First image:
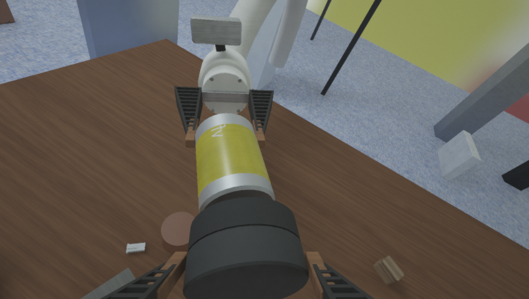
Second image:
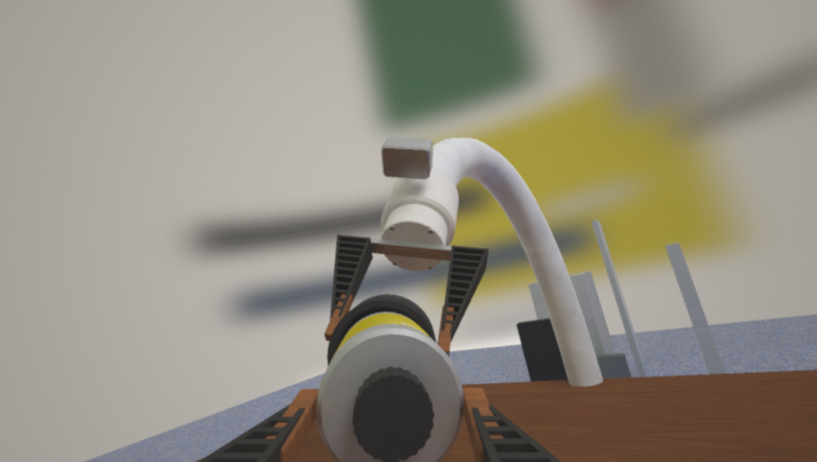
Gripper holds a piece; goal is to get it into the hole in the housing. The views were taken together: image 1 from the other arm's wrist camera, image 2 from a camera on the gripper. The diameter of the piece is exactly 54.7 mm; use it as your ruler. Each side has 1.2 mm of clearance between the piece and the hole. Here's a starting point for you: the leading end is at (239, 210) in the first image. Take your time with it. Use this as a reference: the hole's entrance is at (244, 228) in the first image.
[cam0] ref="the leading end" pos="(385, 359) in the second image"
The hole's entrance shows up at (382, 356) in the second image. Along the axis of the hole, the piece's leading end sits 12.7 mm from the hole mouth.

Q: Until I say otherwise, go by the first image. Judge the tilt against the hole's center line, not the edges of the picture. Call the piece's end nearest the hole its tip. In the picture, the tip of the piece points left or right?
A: right
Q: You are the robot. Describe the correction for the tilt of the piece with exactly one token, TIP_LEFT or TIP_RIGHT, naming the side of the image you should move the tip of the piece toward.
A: TIP_LEFT
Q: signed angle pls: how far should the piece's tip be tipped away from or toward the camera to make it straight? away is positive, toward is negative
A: -4.4°
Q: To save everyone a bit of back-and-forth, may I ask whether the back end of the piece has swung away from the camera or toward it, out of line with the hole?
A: Toward
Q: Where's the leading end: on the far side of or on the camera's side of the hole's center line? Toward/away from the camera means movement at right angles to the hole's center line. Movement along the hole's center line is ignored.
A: camera's side
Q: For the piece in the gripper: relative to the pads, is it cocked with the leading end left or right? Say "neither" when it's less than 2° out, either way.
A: right
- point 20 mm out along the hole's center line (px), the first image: (242, 203)
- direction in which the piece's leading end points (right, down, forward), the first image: [0.24, 0.71, -0.66]
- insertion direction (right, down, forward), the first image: [0.13, 0.67, -0.73]
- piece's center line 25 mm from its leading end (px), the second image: (386, 369)
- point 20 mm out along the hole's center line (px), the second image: (379, 366)
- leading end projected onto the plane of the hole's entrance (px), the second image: (387, 353)
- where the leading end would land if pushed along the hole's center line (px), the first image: (239, 226)
